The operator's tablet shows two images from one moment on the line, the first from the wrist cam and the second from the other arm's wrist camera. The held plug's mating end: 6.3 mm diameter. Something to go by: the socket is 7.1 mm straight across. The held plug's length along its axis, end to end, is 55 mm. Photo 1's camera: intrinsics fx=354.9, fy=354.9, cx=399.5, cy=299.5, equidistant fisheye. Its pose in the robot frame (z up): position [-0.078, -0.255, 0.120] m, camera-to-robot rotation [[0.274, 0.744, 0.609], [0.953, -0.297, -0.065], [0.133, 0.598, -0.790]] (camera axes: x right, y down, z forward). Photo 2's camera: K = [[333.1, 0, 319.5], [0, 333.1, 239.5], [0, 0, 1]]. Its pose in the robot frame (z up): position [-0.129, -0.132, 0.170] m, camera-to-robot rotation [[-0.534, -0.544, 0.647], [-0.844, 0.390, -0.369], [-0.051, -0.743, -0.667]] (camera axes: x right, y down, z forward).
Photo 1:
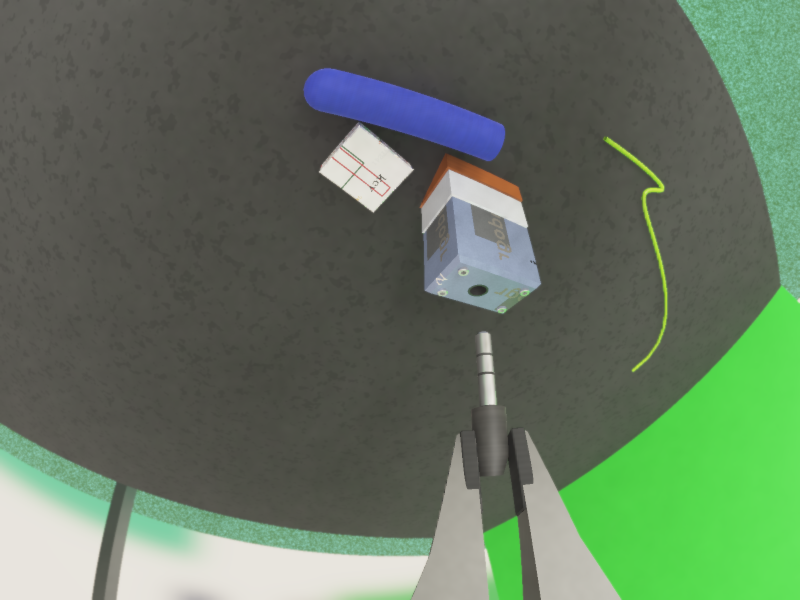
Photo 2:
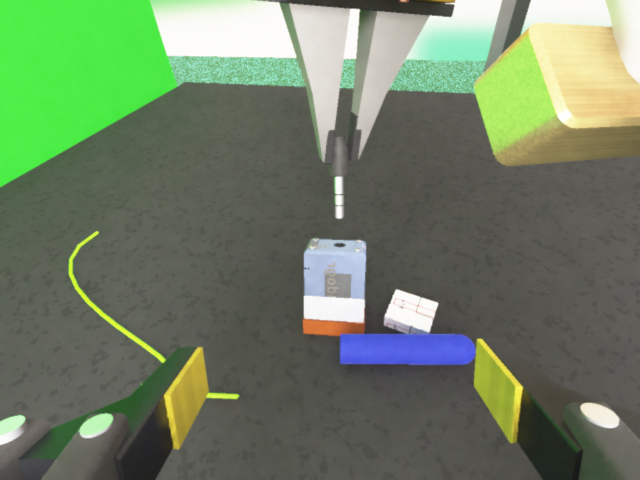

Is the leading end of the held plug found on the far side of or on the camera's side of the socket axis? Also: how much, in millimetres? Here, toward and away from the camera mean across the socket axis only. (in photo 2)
0.8 mm to the far side

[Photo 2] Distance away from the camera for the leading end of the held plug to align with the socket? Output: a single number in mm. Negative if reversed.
-0.8

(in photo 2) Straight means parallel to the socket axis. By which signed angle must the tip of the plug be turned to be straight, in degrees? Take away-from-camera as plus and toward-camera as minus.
+3.2°

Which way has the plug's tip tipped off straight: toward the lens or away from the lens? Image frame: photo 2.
Toward the lens, by 3.2°.
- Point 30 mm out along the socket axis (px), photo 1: [484, 356]
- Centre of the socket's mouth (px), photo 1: [478, 290]
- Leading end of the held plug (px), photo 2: [339, 218]
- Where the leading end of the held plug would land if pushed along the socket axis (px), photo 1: [478, 291]
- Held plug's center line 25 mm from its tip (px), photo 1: [487, 395]

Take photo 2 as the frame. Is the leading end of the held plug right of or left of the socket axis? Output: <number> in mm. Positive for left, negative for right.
+0.4
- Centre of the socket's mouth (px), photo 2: [339, 245]
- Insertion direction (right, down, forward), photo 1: [0.03, -0.84, 0.54]
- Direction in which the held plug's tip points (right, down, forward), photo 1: [0.01, -0.88, 0.48]
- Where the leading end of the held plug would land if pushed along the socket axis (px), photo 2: [339, 244]
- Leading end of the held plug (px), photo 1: [482, 333]
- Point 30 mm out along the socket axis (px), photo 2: [340, 204]

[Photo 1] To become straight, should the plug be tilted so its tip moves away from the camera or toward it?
It should be tilted so its tip moves away from the camera.

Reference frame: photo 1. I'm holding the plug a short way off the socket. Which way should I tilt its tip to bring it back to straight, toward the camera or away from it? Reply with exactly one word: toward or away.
away
